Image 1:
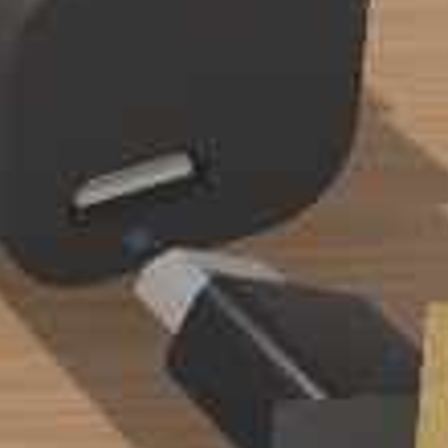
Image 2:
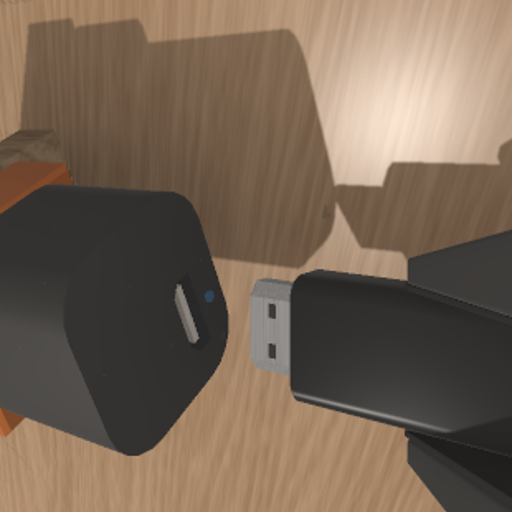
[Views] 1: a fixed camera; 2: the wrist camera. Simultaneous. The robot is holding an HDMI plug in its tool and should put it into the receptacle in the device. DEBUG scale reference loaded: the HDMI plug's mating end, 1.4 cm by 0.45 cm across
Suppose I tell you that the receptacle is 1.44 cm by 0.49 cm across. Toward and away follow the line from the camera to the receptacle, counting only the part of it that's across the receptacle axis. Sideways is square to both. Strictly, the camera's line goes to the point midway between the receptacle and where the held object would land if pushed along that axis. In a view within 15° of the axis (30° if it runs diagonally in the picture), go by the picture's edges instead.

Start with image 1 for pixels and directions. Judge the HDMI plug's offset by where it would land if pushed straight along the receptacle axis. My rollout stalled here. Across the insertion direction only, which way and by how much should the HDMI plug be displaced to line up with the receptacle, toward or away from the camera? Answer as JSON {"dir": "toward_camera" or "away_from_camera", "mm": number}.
{"dir": "toward_camera", "mm": 0.9}
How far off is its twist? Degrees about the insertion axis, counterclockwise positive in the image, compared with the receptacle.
-26
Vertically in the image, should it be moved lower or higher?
Higher
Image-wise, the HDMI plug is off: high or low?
Low
